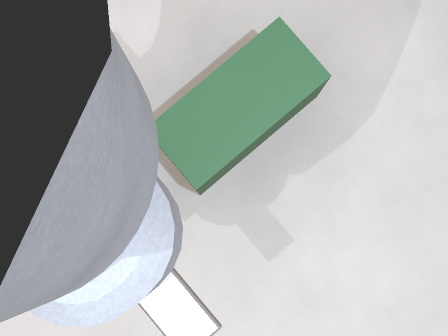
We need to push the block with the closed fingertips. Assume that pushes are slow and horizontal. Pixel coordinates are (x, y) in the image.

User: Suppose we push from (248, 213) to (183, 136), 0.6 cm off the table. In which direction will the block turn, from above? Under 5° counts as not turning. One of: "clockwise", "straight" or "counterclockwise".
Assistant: clockwise
